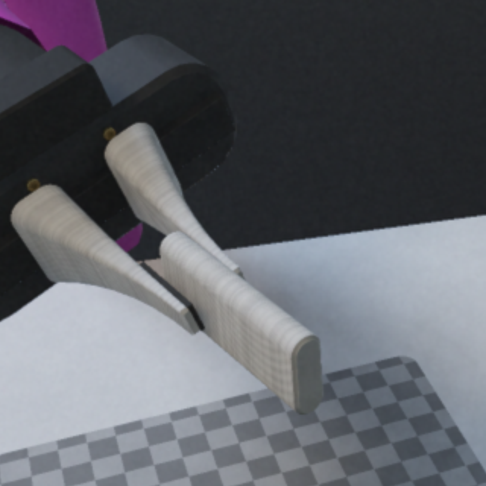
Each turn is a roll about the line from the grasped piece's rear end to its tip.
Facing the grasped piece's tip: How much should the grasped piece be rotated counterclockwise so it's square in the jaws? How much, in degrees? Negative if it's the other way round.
17

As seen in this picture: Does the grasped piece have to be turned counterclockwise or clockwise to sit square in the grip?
Counterclockwise

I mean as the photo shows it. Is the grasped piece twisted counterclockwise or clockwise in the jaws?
Clockwise

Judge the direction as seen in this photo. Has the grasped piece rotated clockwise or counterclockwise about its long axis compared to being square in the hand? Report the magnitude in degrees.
17° clockwise
